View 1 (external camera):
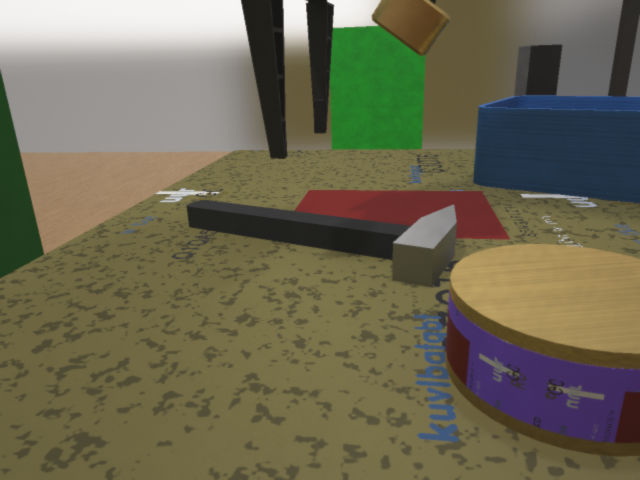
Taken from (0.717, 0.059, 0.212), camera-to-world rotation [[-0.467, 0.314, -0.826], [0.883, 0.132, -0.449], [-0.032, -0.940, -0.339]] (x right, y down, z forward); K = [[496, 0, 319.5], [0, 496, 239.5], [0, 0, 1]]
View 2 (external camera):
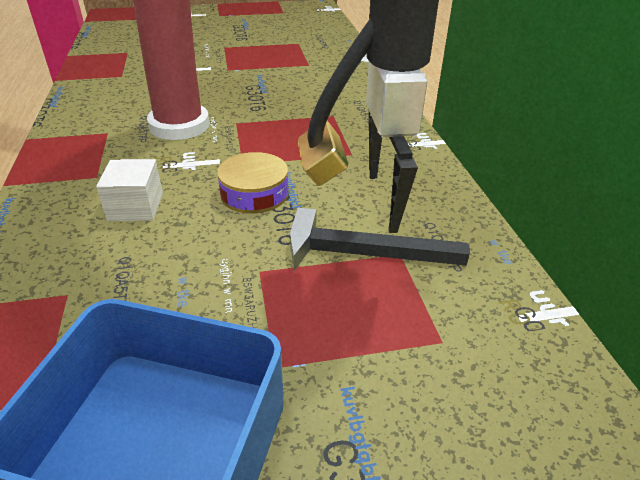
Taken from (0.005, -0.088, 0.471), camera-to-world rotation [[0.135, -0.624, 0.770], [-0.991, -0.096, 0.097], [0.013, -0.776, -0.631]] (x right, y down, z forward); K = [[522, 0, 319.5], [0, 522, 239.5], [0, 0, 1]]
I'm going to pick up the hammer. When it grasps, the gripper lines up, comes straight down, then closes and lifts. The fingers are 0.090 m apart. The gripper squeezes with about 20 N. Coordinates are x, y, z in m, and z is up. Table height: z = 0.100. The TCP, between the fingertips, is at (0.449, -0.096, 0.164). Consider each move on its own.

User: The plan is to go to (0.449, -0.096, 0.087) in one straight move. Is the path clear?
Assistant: No

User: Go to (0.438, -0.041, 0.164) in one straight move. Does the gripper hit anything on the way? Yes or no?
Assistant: No

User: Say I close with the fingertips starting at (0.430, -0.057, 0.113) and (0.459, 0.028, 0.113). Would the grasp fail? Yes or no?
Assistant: No
